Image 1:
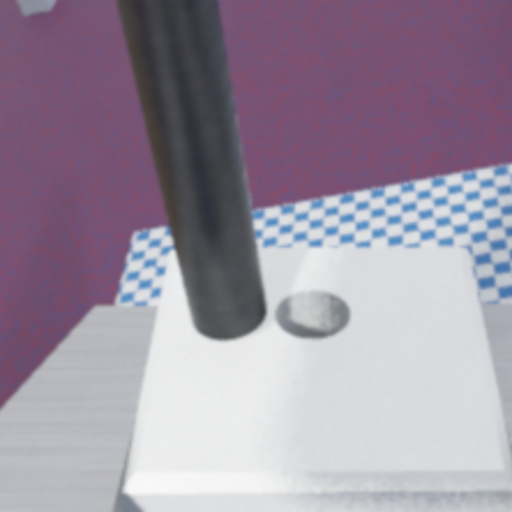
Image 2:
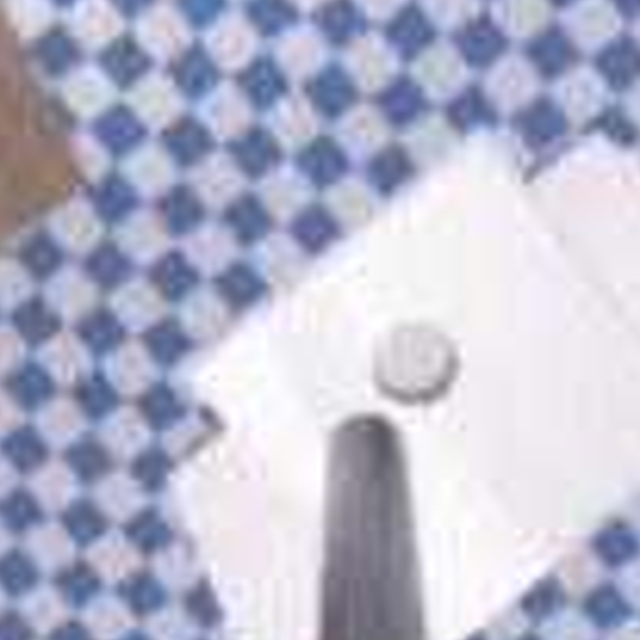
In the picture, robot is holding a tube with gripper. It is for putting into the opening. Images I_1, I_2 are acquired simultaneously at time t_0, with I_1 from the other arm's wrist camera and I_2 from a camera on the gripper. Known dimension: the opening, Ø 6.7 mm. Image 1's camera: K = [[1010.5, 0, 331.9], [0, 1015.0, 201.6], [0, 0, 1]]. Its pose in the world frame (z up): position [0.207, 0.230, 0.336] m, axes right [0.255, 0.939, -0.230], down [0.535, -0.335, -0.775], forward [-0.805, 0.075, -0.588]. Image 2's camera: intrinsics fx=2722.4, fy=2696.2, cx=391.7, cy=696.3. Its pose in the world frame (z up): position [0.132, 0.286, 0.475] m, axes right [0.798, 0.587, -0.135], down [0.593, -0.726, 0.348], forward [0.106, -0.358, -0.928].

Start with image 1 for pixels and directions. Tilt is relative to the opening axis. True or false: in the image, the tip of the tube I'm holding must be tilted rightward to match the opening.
False
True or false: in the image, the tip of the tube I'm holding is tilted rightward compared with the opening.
True
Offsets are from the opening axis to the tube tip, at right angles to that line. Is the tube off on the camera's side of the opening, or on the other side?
the camera's side
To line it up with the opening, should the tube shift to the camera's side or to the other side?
the other side
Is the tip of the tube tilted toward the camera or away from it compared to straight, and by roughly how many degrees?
Away from the camera, 5.8°
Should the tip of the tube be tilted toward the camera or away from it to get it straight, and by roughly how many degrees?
Toward the camera, 5.8°
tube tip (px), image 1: (229, 312)
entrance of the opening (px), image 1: (312, 314)
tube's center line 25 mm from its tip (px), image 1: (178, 53)
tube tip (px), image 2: (367, 453)
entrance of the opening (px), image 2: (414, 363)
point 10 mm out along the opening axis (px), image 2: (417, 369)
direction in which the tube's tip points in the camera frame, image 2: [-0.02, -0.29, 0.96]
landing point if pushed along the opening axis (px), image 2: (367, 451)
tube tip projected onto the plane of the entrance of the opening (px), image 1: (230, 336)
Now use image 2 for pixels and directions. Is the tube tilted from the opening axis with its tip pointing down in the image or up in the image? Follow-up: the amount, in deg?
up, 7.5 degrees
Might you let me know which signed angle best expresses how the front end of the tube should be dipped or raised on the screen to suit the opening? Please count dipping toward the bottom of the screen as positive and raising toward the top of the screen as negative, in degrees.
+7.5°
